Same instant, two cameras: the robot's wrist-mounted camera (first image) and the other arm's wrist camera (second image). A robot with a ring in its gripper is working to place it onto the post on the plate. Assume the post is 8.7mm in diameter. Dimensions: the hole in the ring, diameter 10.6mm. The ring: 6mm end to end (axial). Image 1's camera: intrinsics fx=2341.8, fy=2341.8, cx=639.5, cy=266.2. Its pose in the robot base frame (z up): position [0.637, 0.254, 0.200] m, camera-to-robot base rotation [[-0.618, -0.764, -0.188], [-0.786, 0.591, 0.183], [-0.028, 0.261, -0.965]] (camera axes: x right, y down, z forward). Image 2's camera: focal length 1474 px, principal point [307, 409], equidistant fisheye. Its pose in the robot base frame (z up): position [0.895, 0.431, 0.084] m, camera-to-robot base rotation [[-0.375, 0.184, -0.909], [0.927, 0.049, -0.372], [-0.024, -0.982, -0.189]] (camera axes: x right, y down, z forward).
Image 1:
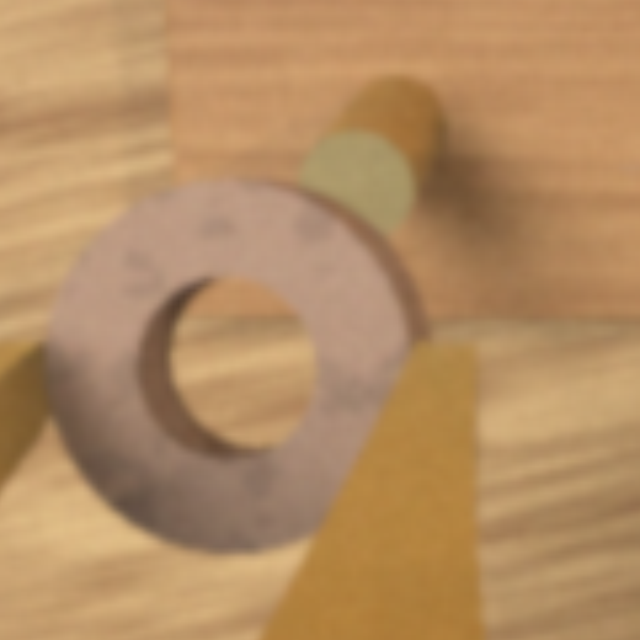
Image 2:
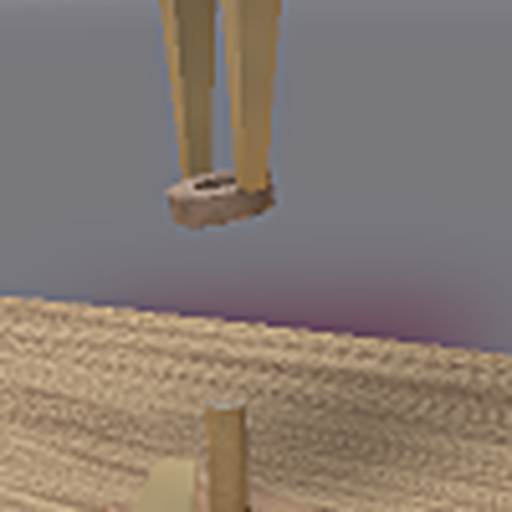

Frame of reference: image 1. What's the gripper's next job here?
Tilt the ring's tail end 5° right and 12° toward the bottom of the picture, pivoting on its leading end. Move the ring 1 mm toward the top of the picture. Then slide it straight on.

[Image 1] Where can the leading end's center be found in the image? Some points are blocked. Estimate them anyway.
[257, 358]

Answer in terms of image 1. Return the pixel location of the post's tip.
[356, 187]

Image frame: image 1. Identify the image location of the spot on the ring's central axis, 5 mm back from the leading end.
[232, 366]

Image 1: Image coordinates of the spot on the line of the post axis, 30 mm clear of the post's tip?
[288, 294]

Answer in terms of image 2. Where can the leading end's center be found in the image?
[224, 211]

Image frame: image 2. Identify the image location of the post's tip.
[225, 404]

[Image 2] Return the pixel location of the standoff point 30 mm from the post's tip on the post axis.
[220, 261]

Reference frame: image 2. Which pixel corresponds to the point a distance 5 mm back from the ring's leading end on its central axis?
[219, 188]

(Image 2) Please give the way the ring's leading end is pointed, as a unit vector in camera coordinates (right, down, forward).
[0.16, 0.92, 0.37]

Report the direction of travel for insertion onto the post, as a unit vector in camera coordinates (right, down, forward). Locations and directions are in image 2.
[0.02, 0.98, 0.19]

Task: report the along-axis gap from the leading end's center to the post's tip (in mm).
40 mm

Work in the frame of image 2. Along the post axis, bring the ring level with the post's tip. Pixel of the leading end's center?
[230, 404]

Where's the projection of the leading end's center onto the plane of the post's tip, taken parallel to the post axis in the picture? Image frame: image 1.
[355, 200]
